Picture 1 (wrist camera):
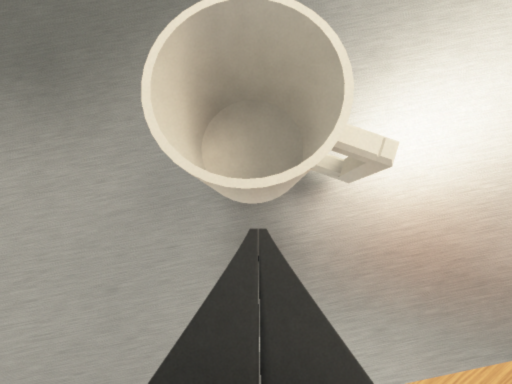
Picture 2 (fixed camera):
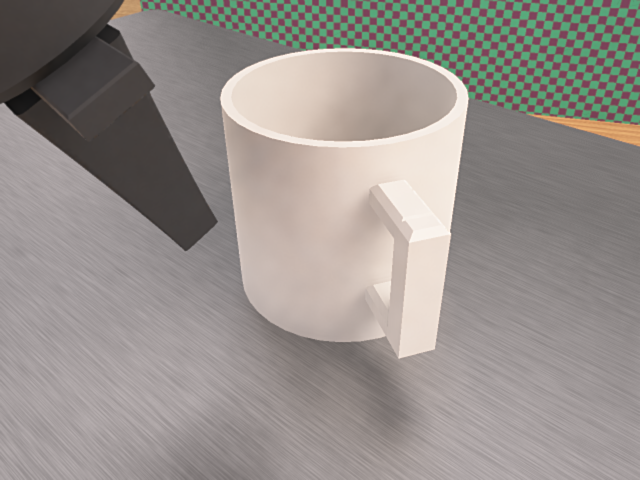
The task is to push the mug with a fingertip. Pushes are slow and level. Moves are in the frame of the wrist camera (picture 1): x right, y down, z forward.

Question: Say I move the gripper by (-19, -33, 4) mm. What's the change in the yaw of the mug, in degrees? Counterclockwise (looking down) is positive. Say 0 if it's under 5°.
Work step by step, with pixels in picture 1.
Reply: The push goes from (258, 239) to (220, 172).
In picture 1, it goes mostly up.
The center of mass is at (260, 135). Projected to the push's height, it's at (260, 122).
The push's line passes left of the center of mass.
Pushing up, left of the center of mass, turns it clockwise.
Answer: -17

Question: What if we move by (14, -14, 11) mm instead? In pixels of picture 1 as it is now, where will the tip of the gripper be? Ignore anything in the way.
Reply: (285, 207)

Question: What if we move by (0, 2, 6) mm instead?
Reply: (258, 241)
